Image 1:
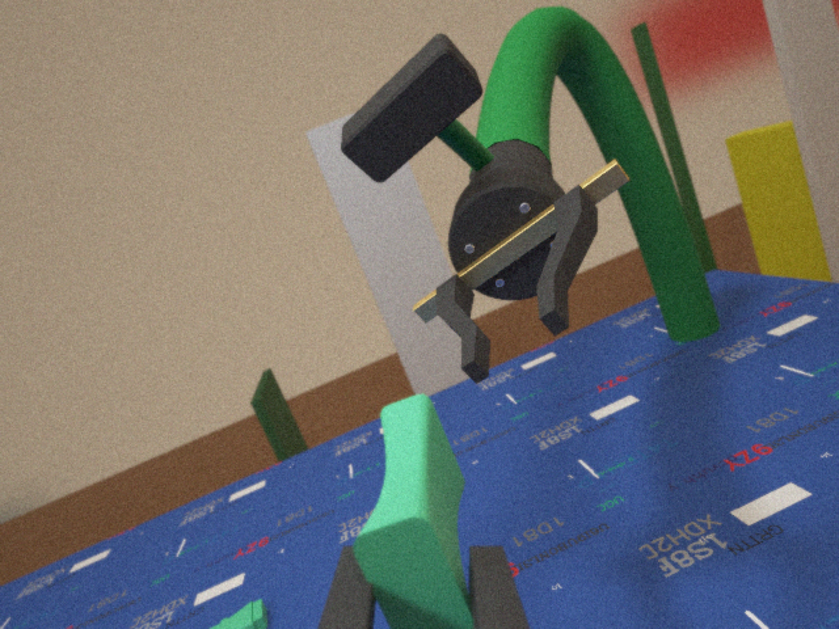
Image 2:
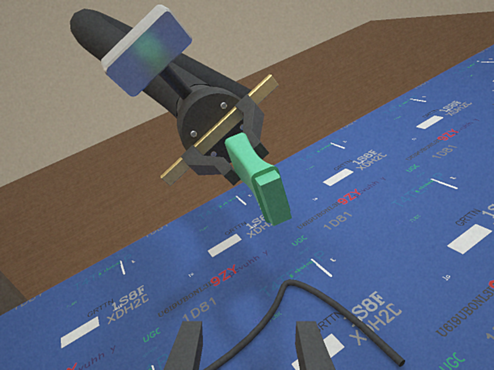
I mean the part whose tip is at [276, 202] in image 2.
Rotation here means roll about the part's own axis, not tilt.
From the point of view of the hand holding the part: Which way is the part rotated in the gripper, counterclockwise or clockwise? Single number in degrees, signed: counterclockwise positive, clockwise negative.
+21.7
